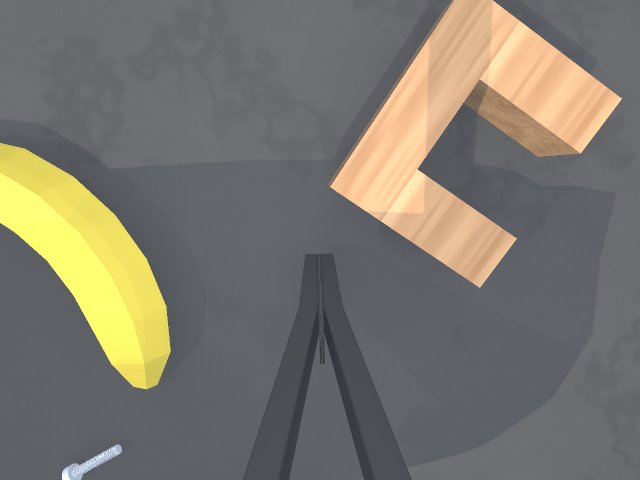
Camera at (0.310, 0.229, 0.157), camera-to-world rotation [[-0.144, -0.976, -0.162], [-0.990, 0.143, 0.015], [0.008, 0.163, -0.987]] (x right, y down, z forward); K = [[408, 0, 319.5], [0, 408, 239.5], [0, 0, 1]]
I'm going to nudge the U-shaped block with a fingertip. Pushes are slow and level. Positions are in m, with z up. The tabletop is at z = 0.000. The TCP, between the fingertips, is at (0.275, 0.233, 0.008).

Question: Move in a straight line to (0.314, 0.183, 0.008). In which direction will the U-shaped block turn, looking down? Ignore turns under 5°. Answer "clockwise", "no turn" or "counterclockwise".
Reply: no turn

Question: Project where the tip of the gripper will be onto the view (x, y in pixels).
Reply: (442, 142)
